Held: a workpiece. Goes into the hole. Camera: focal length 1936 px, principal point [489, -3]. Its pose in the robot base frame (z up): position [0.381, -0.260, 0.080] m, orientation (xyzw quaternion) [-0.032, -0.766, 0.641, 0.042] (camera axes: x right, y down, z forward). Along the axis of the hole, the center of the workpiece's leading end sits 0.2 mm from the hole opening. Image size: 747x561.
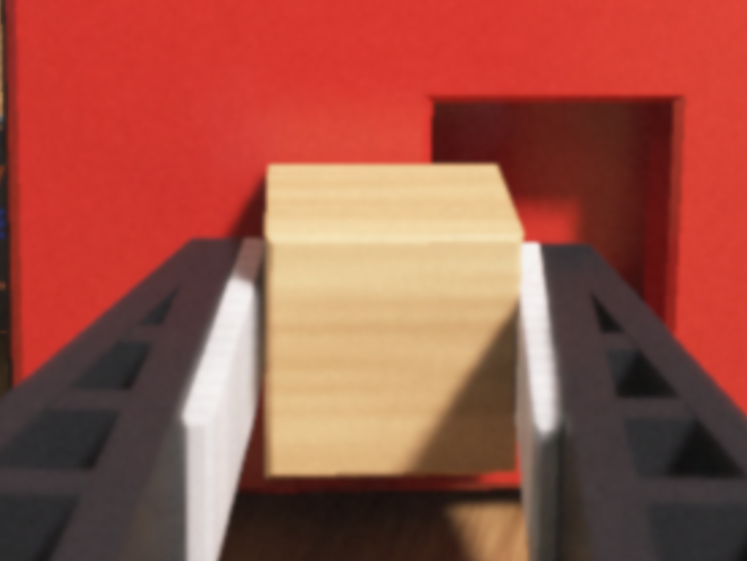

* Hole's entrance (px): [551, 222]
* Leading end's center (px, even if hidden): [381, 272]
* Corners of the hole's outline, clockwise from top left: [432, 103], [676, 103], [666, 337], [427, 340]
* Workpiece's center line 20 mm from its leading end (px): [392, 351]
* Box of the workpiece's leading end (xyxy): [273, 168, 489, 375]
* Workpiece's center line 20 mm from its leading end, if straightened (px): [393, 350]
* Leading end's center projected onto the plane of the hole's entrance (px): [380, 271]

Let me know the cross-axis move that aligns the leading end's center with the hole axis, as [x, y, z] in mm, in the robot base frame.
[-15.5, 0.0, 4.5]

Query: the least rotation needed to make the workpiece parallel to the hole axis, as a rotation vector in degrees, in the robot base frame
[0, 0, 0]

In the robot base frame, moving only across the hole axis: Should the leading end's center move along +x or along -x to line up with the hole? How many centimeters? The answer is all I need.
-x, 1.55 cm

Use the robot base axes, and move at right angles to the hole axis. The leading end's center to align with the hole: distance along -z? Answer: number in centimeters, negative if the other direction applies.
-0.45

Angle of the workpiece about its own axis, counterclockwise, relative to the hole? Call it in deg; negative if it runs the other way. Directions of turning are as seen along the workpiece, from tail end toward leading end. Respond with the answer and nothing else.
0

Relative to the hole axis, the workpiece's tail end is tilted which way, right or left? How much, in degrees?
0°

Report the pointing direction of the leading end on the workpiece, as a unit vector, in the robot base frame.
[0.00, -1.00, 0.00]
